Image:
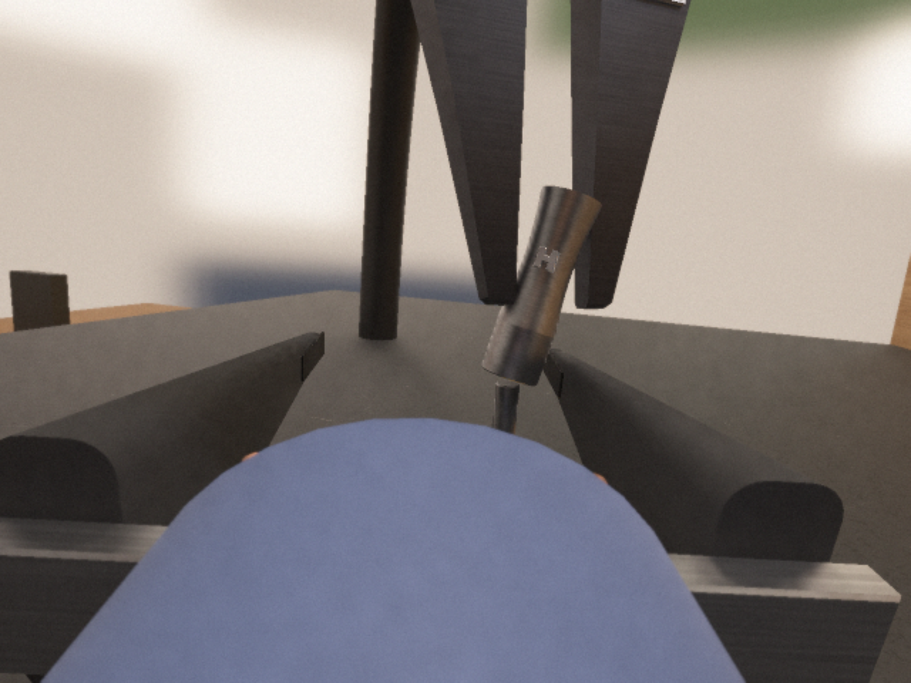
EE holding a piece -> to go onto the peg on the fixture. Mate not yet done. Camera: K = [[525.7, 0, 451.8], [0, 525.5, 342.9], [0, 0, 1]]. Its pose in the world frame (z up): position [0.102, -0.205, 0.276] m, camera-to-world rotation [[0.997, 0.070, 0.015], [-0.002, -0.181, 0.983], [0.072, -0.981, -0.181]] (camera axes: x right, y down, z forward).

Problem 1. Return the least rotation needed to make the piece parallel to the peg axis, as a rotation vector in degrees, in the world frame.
[4, -14, 0]
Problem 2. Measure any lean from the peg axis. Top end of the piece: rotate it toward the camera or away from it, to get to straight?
Toward
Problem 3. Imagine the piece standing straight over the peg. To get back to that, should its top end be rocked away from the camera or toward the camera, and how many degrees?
Toward the camera, 6 degrees.
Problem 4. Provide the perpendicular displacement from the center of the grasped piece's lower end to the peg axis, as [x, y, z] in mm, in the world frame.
[0.0, 0.1, 0.0]
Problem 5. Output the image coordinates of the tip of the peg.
(507, 383)
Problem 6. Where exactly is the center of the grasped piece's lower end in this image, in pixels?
(508, 375)
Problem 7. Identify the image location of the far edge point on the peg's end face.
(508, 380)
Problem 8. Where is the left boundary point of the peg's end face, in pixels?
(495, 382)
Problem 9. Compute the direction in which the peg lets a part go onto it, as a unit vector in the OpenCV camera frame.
[-0.07, 0.98, 0.18]
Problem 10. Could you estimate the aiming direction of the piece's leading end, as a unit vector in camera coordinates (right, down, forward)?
[-0.32, 0.94, 0.10]
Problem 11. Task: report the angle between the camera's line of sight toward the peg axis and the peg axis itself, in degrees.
76
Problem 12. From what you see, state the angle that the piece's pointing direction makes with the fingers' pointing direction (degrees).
19
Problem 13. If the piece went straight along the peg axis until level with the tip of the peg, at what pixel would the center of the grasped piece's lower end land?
(508, 383)
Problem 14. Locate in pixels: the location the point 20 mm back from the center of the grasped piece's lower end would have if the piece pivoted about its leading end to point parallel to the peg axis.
(515, 299)
